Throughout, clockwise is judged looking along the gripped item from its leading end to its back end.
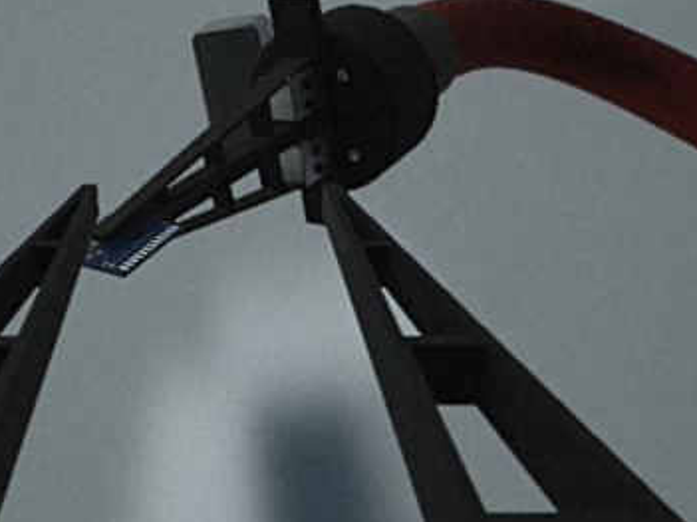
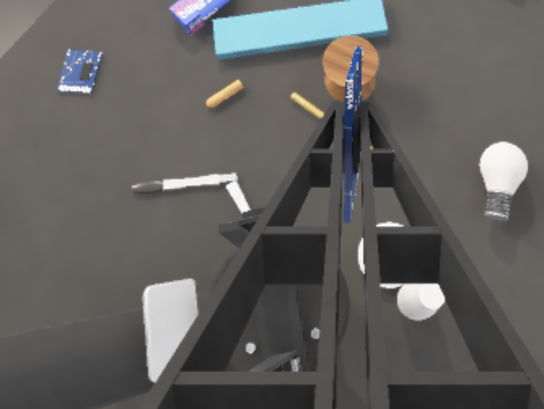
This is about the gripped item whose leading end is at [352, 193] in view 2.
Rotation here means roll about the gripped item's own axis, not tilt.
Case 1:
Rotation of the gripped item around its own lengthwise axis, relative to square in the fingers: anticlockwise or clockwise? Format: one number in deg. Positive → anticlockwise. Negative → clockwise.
5
